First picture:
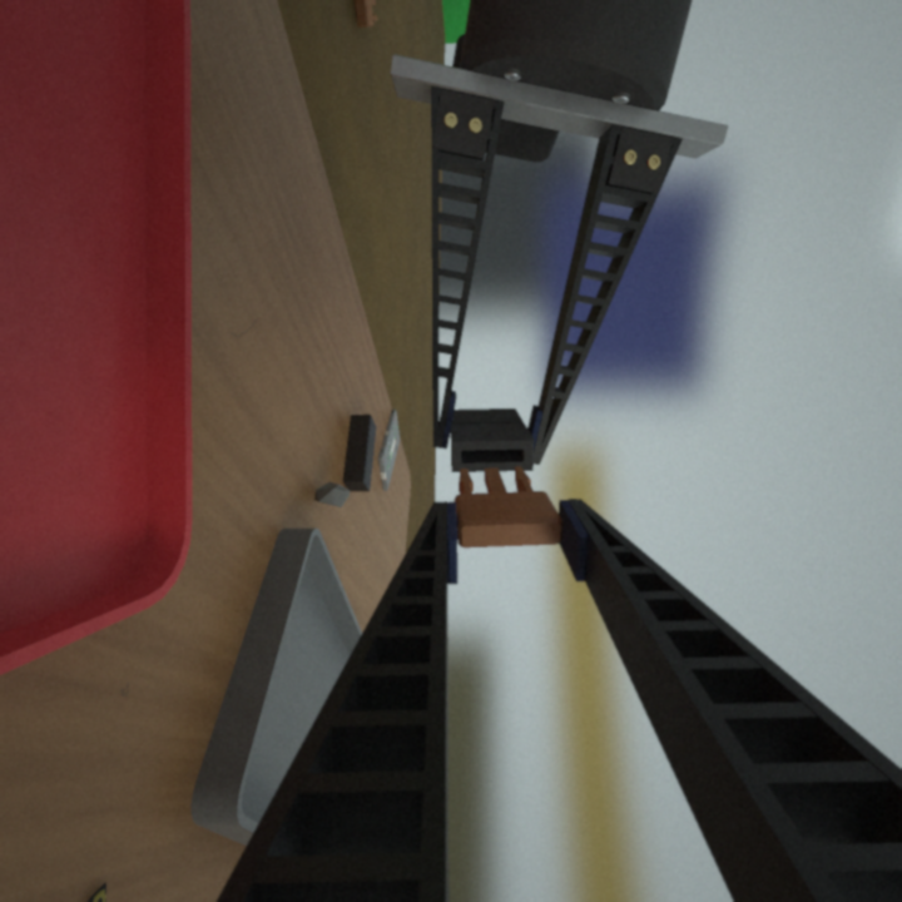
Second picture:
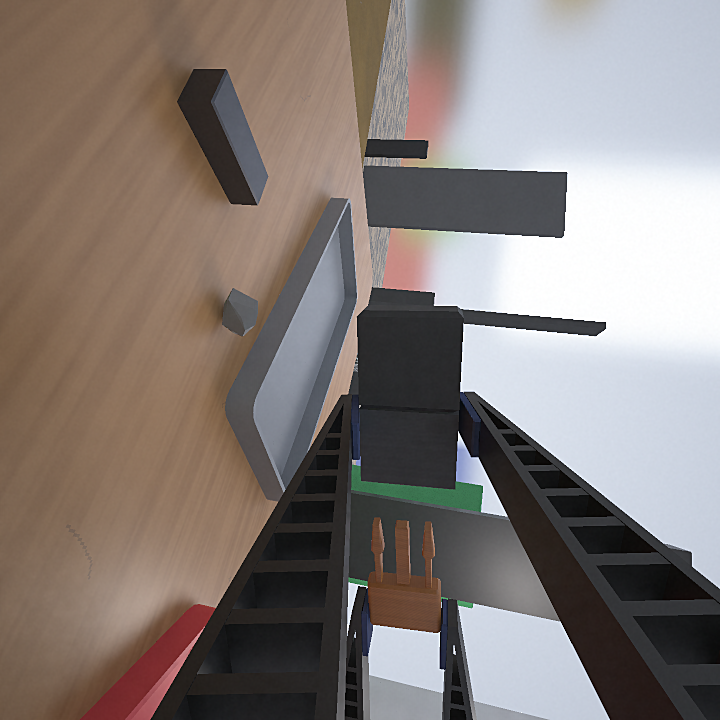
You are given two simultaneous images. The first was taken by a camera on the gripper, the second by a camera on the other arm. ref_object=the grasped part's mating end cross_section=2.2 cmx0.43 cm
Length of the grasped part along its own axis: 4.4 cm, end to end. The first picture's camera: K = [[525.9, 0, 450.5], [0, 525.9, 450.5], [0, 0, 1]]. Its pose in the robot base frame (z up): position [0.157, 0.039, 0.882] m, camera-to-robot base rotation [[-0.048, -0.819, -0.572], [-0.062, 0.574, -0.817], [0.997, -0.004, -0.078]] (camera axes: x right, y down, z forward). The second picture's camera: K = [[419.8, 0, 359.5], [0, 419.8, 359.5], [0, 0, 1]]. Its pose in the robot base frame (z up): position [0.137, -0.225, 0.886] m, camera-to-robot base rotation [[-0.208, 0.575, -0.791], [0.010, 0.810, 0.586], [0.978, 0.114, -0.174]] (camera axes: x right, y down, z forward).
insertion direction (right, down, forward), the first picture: [-0.01, -0.28, 0.96]
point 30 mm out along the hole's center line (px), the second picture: [407, 551]
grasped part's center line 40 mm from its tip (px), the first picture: [509, 527]
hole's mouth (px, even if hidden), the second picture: [408, 475]
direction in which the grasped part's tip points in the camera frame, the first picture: [-0.04, -0.30, 0.95]
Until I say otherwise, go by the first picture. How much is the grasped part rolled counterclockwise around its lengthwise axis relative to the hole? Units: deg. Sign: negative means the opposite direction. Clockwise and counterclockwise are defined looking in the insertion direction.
0
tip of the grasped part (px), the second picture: [402, 523]
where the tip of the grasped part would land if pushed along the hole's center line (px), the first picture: [486, 456]
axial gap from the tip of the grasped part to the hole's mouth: 18.9 mm
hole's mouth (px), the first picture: [492, 456]
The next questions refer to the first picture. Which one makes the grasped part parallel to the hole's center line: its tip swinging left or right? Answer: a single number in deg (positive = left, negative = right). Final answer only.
-2
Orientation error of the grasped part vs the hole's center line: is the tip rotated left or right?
left
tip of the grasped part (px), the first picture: [490, 473]
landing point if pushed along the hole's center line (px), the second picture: [402, 475]
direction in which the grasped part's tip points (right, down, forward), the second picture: [-0.06, -0.95, -0.30]
